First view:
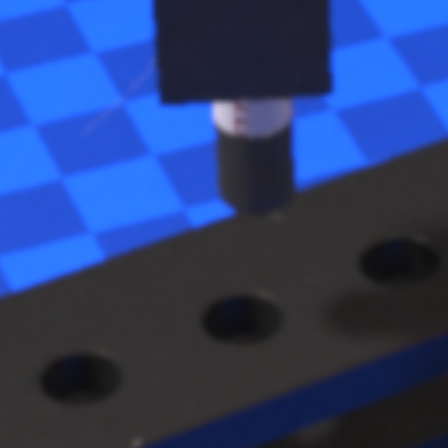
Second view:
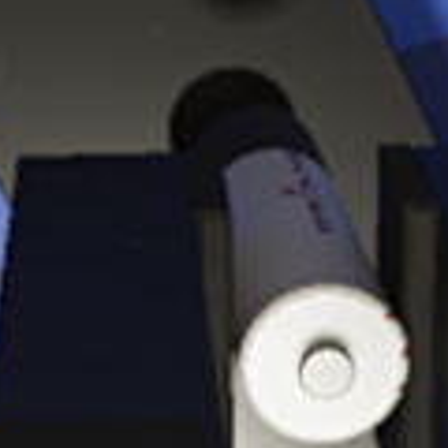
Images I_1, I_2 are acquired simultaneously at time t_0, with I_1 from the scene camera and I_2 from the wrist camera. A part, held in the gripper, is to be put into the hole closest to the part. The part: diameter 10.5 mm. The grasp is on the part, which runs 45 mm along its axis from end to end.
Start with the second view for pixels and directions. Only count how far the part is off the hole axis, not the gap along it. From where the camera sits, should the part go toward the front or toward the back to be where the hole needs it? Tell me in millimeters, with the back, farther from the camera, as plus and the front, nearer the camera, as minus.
+3 mm

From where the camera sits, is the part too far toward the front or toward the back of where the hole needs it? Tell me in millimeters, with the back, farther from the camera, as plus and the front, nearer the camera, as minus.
-3 mm

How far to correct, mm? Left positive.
1 mm
